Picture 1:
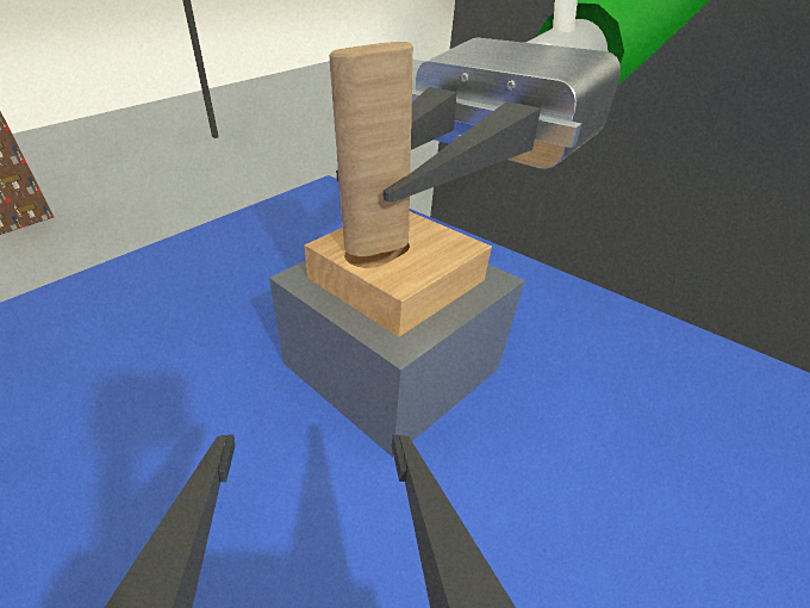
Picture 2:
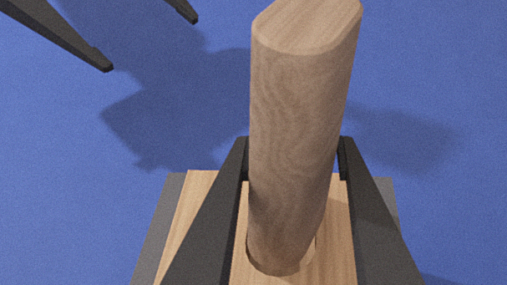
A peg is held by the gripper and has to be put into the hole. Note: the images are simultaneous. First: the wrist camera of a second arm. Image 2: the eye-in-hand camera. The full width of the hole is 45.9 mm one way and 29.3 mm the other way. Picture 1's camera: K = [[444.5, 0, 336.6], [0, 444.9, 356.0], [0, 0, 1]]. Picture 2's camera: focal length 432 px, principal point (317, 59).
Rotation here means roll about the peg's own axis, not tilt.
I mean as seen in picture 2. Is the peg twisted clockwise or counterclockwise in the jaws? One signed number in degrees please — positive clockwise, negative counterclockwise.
26

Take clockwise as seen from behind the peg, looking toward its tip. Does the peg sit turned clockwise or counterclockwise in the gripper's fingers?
clockwise
